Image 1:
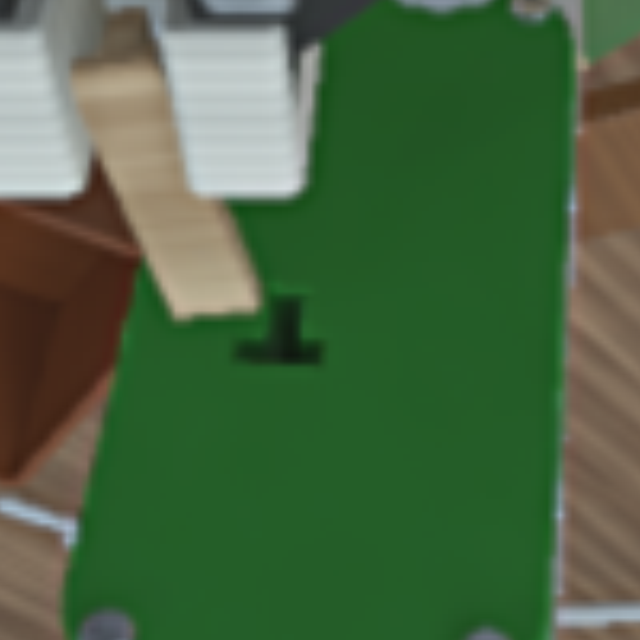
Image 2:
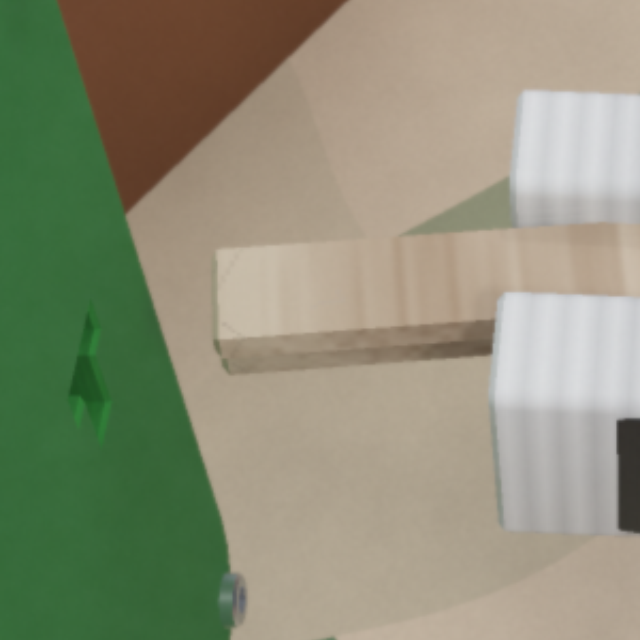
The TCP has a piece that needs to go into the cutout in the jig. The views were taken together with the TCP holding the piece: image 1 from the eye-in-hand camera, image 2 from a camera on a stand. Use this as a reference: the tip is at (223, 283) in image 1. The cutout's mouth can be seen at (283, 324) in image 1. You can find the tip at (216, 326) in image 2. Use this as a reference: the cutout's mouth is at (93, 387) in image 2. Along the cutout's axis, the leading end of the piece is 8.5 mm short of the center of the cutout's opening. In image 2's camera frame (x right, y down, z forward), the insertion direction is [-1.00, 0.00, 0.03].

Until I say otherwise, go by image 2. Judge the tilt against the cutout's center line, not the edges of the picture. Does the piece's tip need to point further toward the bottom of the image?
No
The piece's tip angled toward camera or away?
toward
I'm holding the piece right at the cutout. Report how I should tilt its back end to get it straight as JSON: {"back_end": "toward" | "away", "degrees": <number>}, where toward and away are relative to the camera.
{"back_end": "toward", "degrees": 8.9}
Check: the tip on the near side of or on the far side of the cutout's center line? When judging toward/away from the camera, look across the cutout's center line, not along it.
far side
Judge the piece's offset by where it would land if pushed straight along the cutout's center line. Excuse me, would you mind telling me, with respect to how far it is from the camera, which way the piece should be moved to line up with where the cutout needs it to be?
Nearer the camera
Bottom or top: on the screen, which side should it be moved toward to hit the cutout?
bottom
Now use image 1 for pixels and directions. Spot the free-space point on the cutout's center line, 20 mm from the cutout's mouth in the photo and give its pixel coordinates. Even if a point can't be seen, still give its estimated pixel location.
(260, 204)
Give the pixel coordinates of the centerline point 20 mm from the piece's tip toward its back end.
(161, 140)
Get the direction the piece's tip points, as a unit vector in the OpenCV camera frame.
[0.16, 0.72, 0.68]
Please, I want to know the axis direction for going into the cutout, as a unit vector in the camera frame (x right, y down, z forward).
[0.00, 0.67, 0.75]
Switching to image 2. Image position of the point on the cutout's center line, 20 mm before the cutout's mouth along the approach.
(367, 388)
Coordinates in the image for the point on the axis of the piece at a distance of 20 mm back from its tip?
(490, 306)
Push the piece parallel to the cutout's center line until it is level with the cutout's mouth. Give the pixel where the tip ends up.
(101, 326)
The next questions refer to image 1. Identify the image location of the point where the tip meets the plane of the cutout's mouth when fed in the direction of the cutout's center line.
(233, 331)
